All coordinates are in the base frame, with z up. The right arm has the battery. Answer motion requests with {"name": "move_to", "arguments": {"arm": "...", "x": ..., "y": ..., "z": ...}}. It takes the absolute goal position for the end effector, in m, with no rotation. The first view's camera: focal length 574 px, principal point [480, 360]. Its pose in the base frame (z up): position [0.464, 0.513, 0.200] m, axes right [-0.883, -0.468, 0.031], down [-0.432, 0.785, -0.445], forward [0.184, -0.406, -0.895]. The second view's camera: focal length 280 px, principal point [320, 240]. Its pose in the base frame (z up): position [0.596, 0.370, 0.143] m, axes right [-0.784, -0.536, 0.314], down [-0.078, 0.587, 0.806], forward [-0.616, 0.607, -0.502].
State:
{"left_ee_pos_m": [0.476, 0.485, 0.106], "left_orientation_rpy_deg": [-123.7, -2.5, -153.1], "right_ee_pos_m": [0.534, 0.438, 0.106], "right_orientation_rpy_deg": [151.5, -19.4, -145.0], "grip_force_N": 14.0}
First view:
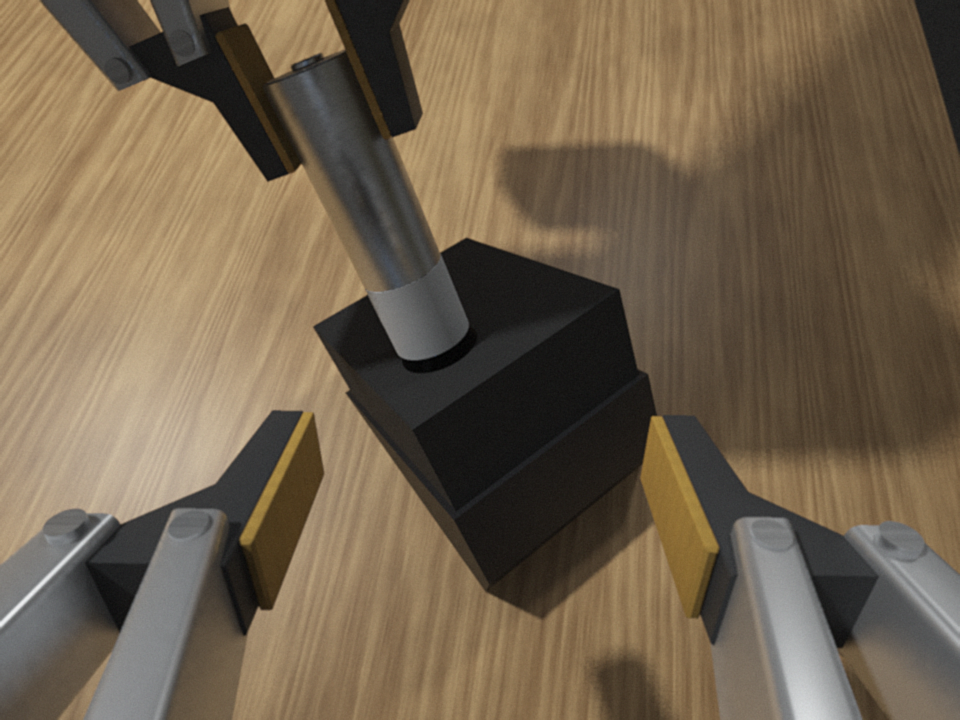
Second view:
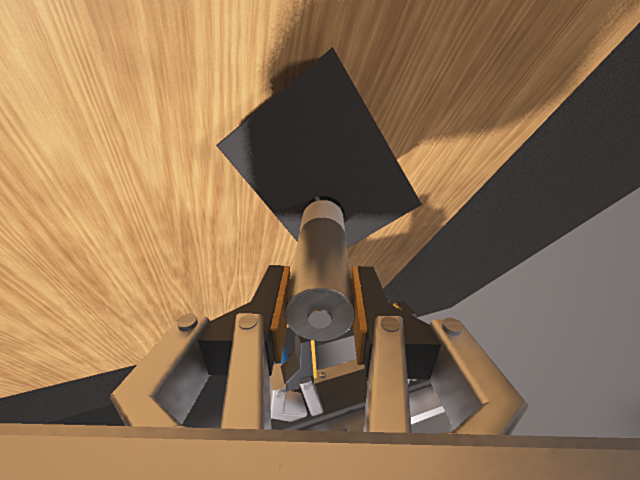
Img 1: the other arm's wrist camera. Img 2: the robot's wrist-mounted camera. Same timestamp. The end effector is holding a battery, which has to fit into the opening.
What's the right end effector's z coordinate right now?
0.106
